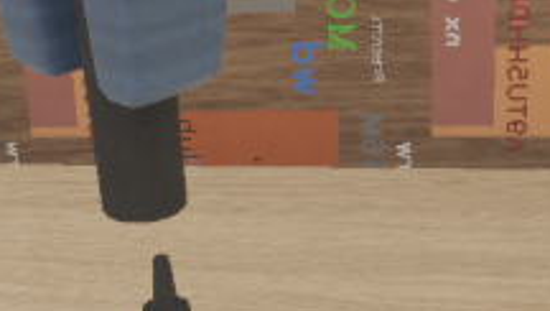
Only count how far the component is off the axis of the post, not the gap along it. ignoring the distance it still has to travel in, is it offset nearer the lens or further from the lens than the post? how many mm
further from the lens, 3.8 mm
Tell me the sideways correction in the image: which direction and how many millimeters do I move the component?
Right, 1.3 mm
